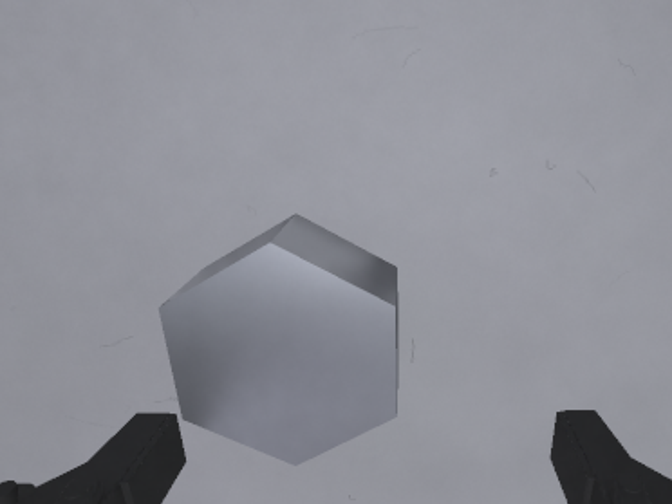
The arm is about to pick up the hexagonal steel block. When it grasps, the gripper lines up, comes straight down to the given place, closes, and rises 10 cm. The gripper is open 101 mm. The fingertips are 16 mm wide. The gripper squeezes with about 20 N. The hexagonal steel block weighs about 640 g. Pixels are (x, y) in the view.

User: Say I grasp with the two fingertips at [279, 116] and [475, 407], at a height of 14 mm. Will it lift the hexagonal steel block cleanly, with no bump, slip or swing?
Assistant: No.
